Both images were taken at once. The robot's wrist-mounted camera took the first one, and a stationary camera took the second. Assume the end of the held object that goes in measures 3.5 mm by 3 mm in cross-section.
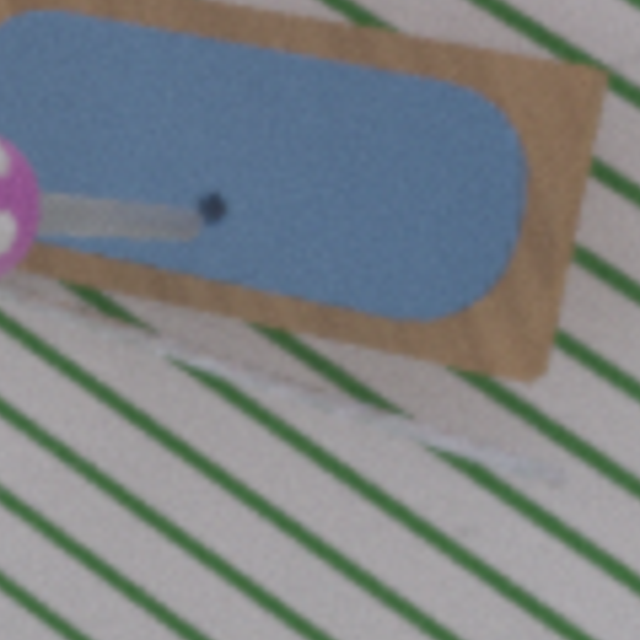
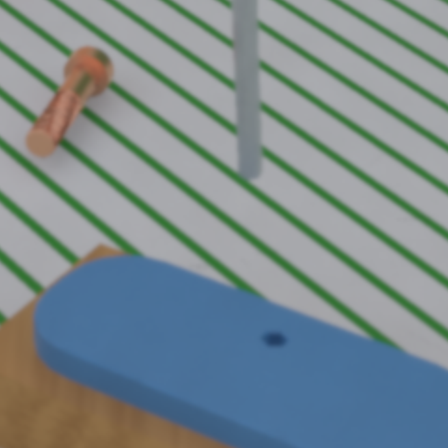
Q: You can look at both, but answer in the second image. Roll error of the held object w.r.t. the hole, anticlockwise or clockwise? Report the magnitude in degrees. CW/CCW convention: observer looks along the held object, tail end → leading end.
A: Hard to tell from this view: somewhere between 11 degrees clockwise and 20 degrees anticlockwise. I'd look again from closer, or from another side.
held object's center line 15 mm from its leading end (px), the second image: [247, 84]
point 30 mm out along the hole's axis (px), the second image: [284, 168]
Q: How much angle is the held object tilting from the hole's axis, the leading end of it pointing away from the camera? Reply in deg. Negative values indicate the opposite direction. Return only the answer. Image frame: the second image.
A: 2
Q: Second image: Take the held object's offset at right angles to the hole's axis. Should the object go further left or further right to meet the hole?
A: right
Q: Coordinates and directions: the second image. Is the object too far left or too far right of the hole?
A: left
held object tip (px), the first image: [189, 224]
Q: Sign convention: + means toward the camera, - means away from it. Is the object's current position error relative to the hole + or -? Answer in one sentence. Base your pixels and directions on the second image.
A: The error is -.
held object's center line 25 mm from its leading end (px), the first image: [128, 219]
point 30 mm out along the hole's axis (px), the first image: [132, 215]
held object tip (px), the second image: [250, 174]
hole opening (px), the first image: [211, 209]
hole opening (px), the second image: [275, 338]
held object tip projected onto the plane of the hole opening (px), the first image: [255, 218]
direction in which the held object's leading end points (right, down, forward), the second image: [0.06, 0.79, 0.61]
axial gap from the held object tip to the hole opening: 26.9 mm
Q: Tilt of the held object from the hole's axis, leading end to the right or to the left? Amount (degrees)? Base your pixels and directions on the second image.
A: 4 degrees right
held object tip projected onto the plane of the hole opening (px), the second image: [243, 326]
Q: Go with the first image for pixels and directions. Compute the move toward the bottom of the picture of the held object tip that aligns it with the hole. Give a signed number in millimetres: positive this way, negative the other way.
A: -1.5
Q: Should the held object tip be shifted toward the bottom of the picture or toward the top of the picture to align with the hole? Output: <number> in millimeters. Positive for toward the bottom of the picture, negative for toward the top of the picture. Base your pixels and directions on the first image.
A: -1.5
